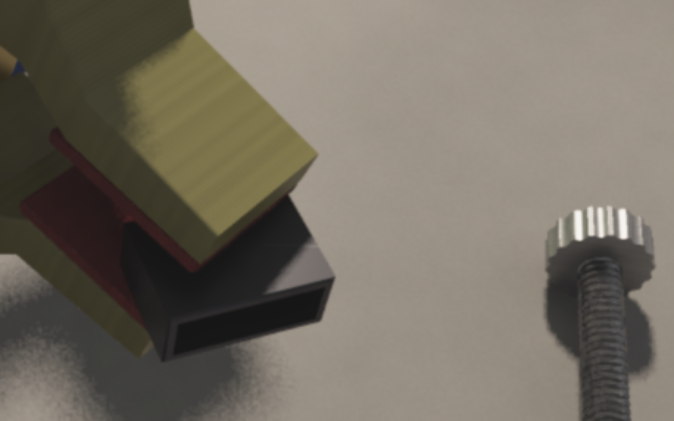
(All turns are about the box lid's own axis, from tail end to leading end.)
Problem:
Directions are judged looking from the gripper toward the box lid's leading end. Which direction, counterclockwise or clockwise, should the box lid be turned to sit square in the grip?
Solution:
counterclockwise
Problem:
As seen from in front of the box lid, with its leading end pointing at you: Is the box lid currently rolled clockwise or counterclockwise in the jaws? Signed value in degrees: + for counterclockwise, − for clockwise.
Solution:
+13
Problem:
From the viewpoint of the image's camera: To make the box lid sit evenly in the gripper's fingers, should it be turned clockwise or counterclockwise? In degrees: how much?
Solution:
13° clockwise
